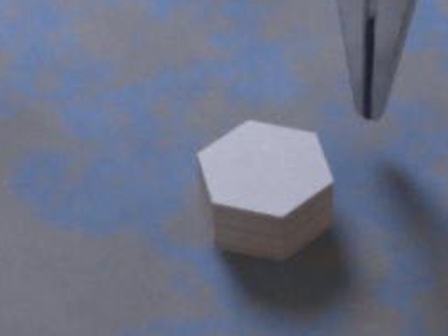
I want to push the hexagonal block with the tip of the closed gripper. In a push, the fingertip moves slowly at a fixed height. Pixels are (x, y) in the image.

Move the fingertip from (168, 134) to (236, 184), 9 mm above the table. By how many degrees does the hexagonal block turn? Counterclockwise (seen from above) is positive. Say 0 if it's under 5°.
13
